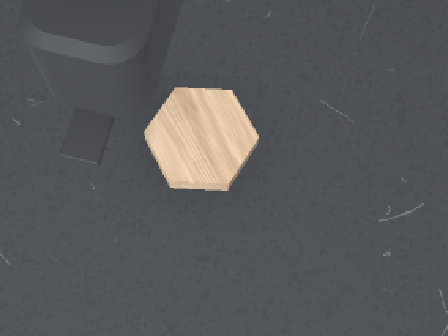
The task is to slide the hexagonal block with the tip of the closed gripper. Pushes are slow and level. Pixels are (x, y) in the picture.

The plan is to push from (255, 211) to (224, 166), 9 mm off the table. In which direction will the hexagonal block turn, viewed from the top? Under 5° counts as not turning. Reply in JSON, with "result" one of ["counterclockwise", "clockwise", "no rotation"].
{"result": "no rotation"}

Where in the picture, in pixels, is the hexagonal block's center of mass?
(201, 138)

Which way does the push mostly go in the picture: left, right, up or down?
up
